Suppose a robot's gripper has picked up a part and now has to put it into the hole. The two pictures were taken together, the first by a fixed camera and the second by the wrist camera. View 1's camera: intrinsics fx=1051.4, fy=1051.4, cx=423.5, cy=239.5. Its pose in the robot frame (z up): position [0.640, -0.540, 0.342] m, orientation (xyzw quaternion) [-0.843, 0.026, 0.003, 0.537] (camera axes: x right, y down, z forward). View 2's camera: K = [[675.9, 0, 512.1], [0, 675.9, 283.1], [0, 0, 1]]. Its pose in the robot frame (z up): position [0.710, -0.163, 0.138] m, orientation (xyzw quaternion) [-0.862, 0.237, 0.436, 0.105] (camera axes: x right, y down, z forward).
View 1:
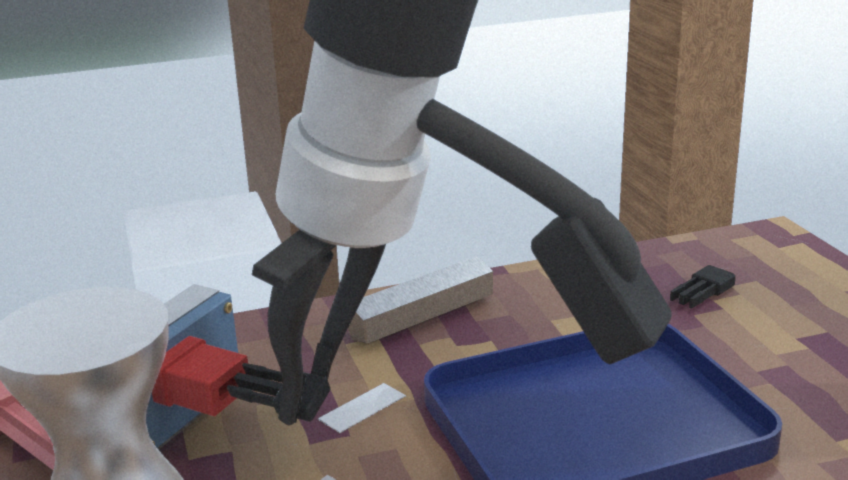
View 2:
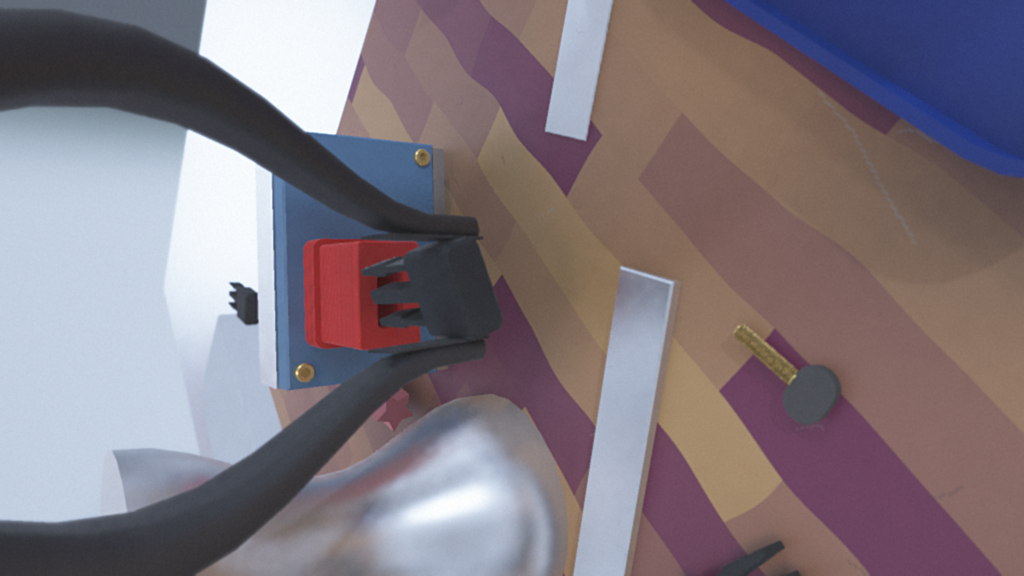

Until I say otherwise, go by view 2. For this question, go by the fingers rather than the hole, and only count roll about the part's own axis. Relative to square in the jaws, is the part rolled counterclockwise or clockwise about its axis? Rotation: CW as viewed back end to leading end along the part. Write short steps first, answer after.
Across its leading end, its midline runs from (371, 265) to (392, 320)
Square in the fingers, that would run from (380, 263) to (383, 322)
So it's rolled about 19° counterclockwise
Final answer: counterclockwise
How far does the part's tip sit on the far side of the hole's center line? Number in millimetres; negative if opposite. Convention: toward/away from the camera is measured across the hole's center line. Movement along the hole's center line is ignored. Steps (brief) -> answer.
View 2: leading end at (382, 293), hole at (390, 294)
View 1: leading end at (237, 379), hole at (231, 385)
Let g be the gap along the axis, d the offset away from view 2's camera, and s the offset downward in view 2
s ≈ -0.3 mm
In view 2 it looks -2.3 mm out along the axis: 0.45 g + 0.9 d = -2.3
In view 1 it looks 2.0 mm out along the axis: 0.83 g + 0.33 d - 0.46 s = 2.0
Solving: g = 4.1 mm, d = -4.6 mm
Final answer: -4.6
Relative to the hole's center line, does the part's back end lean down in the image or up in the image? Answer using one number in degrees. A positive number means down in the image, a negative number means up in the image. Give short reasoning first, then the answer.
Leading end at (382, 293)
30 mm back along its center line: (434, 290)
If it were straight, that would be at (435, 295)
The difference has a component of 5.0 px up in the image
At about 3.99 px/mm, that's 5.0 / 3.99 = 1.3 mm
Its back end leans asin(1.3 / 30) = 2° that way, so its leading end points down in the image
Final answer: -2
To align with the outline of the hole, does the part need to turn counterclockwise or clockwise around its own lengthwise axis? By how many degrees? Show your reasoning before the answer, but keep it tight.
Across its leading end, its midline runs from (371, 265) to (392, 320)
Matched to the hole, that would run from (380, 263) to (383, 322)
So it's rolled about 20° counterclockwise
Final answer: 20 degrees clockwise
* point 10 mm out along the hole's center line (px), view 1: (246, 390)
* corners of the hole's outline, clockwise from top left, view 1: (218, 388), (242, 369), (243, 382), (220, 402)
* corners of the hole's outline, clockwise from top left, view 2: (376, 261), (402, 260), (403, 327), (377, 329)
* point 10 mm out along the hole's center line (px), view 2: (406, 295)
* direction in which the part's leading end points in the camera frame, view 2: [-0.59, 0.04, 0.80]
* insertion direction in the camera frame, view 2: [-0.60, -0.01, 0.80]
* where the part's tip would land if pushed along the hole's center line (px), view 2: (375, 293)
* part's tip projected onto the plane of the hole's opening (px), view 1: (230, 377)
